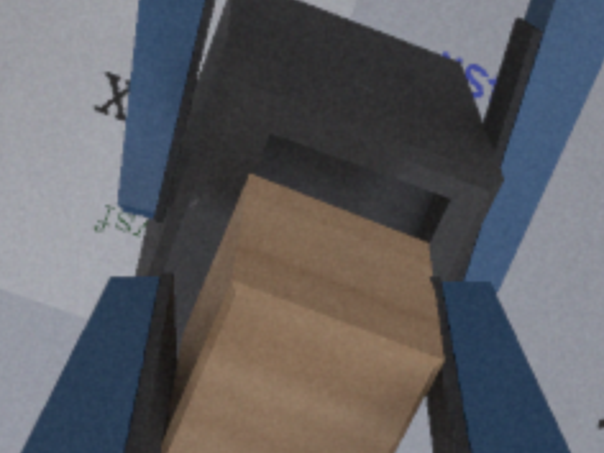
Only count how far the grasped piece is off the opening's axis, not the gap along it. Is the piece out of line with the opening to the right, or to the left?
left
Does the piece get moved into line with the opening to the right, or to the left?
right
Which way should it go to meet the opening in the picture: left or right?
Right
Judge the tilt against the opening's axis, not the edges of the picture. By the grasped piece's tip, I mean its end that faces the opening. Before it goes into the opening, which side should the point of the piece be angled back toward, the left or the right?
It should be angled back toward the left.
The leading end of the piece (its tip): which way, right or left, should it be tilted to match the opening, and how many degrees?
Left, 2°
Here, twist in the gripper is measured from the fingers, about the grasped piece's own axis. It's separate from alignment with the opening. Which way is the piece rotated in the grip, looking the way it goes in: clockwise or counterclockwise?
clockwise
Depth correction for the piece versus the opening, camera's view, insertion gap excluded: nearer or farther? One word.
farther
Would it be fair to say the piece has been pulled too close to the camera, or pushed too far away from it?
pulled
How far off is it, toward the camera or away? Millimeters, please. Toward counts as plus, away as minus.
+5.1 mm
